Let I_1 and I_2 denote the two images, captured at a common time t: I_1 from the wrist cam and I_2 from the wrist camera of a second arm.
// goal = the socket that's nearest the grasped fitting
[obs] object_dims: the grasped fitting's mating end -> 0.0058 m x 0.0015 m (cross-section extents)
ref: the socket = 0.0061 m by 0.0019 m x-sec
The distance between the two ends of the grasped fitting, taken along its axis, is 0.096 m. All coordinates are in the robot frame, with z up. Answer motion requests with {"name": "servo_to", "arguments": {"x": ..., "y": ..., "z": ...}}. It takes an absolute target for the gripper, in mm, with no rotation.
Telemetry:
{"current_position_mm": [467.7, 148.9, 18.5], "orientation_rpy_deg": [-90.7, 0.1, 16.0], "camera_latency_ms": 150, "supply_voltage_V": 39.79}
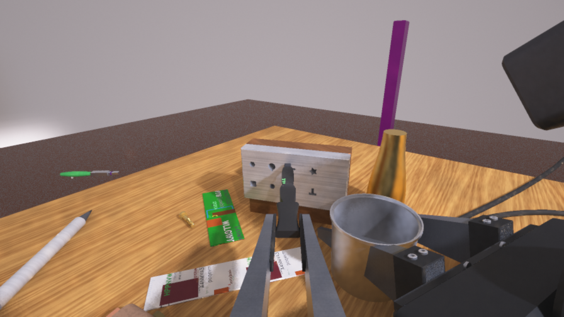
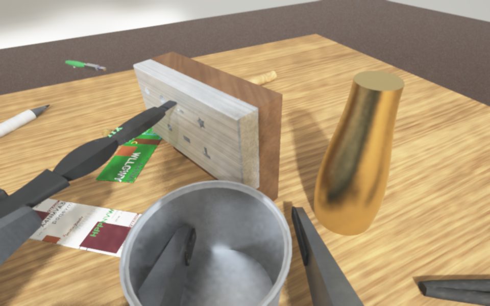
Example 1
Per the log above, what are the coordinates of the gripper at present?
[467.7, 148.9, 18.5]
